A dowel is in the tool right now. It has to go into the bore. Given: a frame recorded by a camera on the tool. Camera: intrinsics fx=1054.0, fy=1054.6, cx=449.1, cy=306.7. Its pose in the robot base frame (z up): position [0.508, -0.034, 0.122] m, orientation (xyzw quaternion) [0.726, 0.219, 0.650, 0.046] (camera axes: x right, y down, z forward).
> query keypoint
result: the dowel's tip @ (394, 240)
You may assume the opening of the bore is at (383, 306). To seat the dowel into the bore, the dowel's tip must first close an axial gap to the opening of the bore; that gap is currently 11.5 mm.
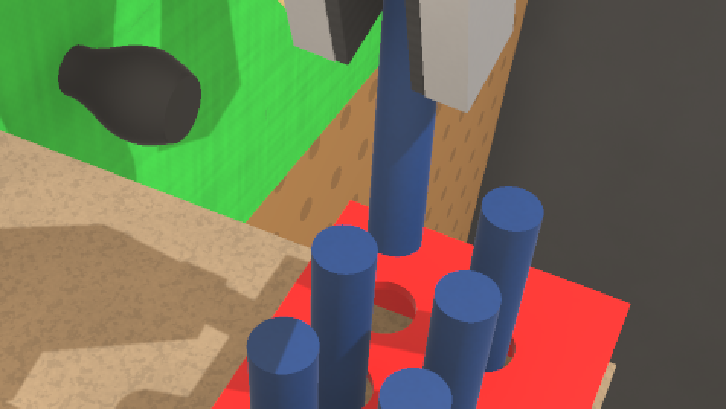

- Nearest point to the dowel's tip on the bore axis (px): (388, 255)
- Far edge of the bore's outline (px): (386, 281)
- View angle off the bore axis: 39°
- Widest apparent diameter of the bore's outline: 67 px
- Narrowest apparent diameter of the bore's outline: 52 px

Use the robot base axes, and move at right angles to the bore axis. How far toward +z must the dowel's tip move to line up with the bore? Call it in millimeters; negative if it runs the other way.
0

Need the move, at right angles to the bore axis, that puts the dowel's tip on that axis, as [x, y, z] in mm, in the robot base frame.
[-1.3, -2.8, 0.5]

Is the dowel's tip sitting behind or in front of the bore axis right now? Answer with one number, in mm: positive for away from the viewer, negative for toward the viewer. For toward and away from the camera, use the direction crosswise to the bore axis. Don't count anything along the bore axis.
3

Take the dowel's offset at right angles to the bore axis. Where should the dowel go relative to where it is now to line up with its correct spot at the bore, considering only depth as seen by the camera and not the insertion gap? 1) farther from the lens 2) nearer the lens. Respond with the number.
2

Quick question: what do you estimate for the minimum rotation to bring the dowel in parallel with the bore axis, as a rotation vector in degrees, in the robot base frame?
[2, 4, 11]

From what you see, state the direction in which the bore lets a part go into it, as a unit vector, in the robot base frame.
[0.90, -0.43, 0.00]

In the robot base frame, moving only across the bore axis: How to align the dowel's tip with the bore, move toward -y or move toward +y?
-y
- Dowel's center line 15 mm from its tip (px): (402, 149)

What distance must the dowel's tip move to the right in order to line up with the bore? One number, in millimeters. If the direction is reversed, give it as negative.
-1
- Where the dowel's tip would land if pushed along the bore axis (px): (388, 291)

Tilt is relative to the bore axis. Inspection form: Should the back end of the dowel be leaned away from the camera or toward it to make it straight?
The back end should be leaned 12° toward the camera.

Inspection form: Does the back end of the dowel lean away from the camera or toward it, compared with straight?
The back end leans 12° away from the camera.
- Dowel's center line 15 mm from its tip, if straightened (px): (402, 163)
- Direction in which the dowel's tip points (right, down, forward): [-0.11, 0.77, 0.63]
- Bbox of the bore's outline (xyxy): [350, 281, 416, 333]
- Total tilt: 12°
